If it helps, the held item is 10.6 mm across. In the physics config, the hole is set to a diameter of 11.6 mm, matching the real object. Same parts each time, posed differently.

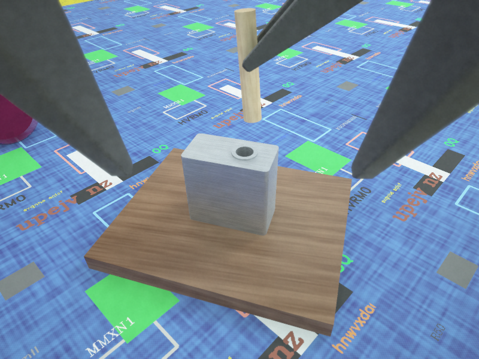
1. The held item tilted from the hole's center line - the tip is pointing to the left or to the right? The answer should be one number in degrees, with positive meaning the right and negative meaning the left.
4
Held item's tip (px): [252, 119]
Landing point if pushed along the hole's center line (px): [252, 157]

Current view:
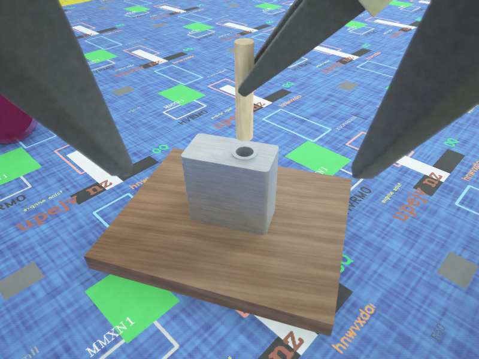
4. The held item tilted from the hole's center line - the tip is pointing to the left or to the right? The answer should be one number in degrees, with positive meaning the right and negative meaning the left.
0
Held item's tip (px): [244, 136]
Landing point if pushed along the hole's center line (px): [244, 151]

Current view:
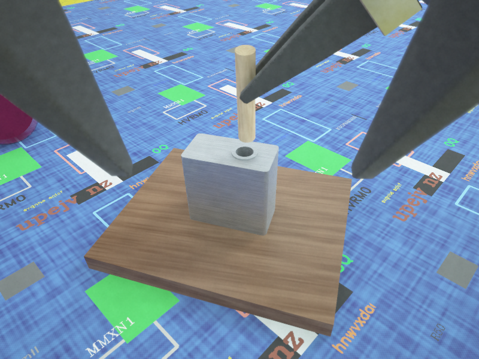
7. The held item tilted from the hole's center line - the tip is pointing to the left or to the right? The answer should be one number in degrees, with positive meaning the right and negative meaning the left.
1
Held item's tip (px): [246, 136]
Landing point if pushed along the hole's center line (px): [246, 151]

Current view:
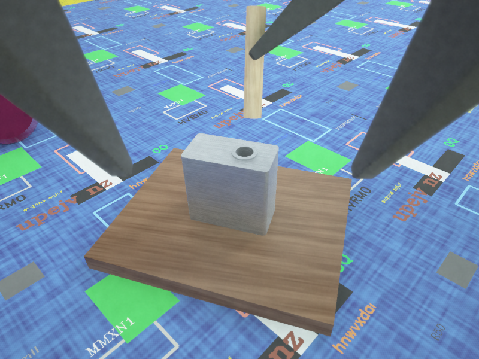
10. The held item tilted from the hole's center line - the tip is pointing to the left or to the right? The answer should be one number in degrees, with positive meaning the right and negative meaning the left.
-2
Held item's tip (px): [252, 117]
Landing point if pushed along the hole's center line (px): [252, 156]

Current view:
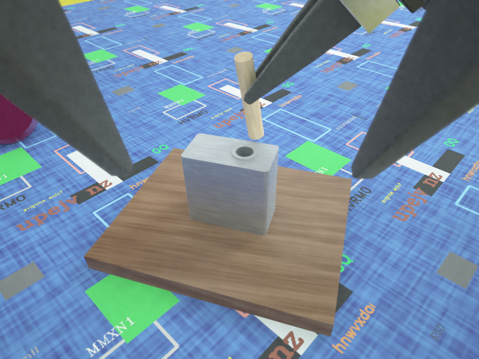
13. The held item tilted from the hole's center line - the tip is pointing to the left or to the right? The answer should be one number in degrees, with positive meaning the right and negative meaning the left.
8
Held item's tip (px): [256, 134]
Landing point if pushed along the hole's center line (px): [256, 137]
